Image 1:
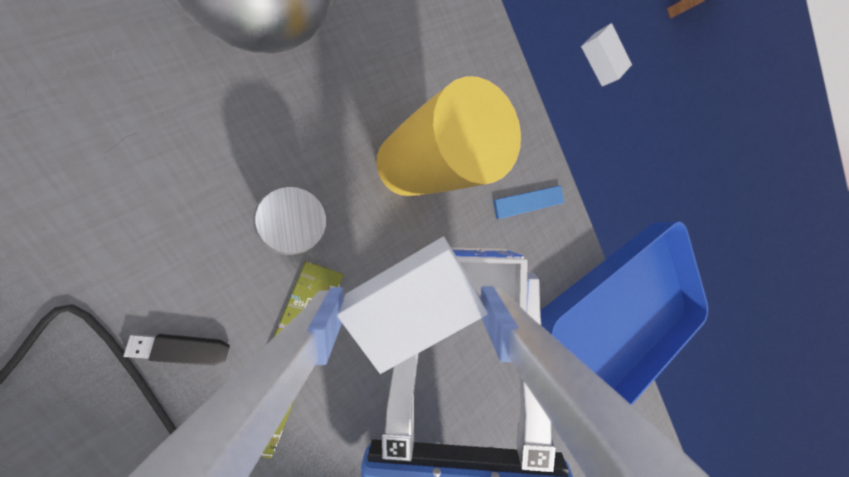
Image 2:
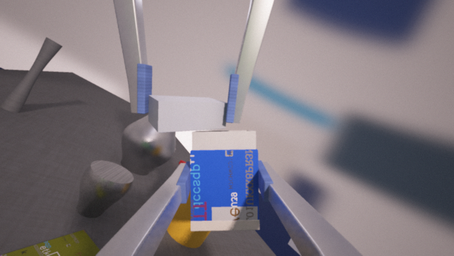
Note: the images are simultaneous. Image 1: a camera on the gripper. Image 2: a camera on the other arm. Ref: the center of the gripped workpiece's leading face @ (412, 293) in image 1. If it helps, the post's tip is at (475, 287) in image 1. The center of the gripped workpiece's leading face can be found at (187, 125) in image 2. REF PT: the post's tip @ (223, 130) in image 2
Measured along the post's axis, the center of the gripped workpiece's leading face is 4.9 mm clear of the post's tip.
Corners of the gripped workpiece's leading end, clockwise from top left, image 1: (345, 293), (443, 236), (478, 292), (383, 346)
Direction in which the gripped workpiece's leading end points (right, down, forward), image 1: [-0.02, -0.25, 0.97]

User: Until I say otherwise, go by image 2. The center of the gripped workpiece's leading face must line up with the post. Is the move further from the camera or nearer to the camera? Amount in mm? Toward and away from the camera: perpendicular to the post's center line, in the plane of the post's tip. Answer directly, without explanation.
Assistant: 0.1 mm further
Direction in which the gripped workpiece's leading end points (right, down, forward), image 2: [-0.10, 0.97, 0.23]
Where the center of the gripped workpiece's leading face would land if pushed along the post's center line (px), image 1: (413, 291)
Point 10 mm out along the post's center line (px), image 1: (477, 291)

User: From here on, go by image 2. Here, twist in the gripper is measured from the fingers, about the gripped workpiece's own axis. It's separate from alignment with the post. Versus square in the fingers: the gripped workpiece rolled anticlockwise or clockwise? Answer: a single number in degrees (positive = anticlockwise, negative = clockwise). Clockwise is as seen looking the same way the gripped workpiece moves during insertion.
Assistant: 31
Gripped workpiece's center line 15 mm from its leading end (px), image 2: (188, 105)

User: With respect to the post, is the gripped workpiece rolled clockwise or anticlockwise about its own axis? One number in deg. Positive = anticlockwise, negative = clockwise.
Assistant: 32

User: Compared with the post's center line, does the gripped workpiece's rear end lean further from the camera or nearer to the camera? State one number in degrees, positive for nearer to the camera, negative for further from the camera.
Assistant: 14

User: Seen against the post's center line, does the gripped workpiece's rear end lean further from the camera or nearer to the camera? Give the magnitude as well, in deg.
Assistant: 14 deg nearer
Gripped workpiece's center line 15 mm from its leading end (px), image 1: (412, 308)
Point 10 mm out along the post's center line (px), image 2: (223, 118)

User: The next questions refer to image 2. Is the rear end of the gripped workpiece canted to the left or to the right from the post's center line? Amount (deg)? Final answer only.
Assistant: 5 deg right

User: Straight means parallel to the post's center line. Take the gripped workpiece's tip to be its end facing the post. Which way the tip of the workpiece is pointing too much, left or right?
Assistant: It points too much to the left.
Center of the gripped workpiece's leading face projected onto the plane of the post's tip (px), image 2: (187, 131)
